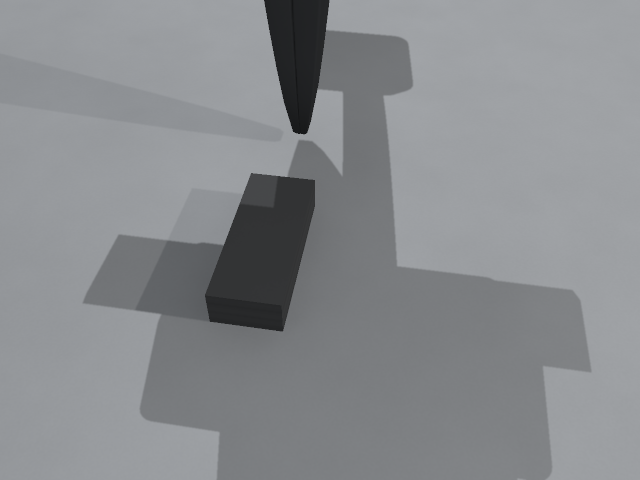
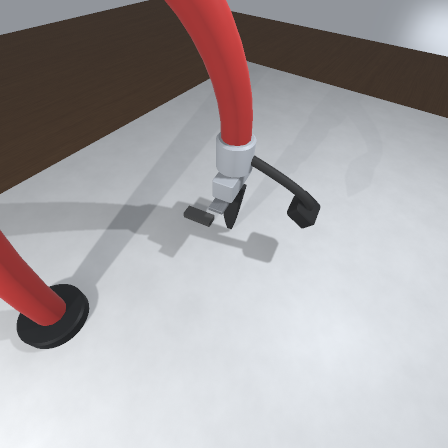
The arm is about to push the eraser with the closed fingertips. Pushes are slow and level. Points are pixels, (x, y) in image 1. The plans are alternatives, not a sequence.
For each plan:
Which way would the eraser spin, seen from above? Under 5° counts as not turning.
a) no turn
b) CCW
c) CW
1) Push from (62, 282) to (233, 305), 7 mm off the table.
b
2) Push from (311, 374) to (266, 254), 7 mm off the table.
c
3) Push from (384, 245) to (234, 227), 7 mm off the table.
b
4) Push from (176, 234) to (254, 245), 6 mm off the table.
a
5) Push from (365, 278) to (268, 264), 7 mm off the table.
c
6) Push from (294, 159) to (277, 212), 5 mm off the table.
a
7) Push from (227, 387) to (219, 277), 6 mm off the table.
c
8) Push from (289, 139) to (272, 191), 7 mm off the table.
a
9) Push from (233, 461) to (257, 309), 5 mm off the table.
a
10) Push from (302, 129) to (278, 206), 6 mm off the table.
a
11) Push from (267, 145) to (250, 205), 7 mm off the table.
b
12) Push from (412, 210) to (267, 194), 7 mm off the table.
b
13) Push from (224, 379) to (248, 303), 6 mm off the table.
a
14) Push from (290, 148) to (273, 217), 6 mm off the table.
a
